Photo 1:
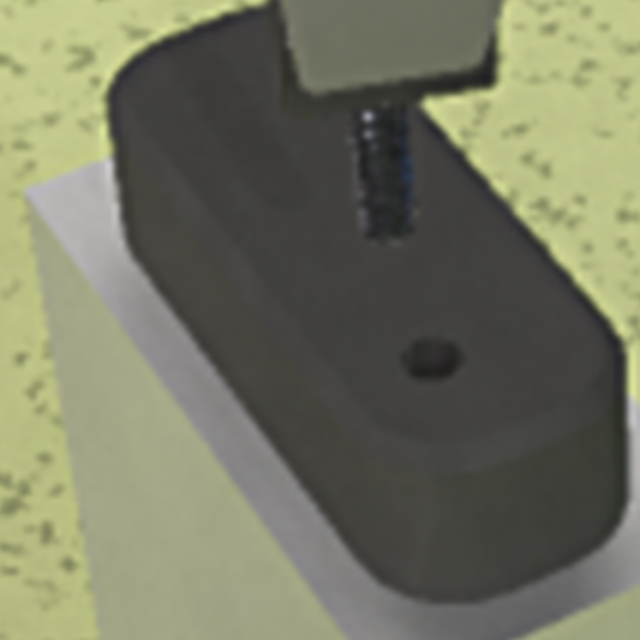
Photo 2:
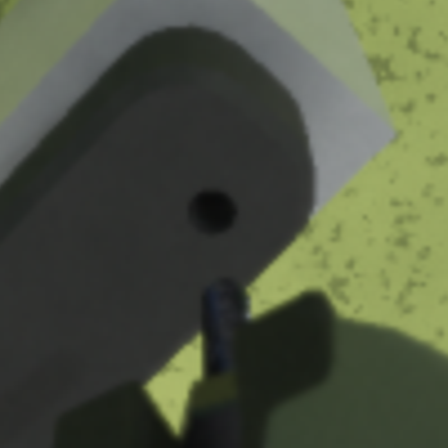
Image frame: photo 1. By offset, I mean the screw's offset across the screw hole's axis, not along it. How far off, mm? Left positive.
2.4 mm
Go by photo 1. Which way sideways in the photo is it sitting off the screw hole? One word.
left
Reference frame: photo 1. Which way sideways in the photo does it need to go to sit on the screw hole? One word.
right
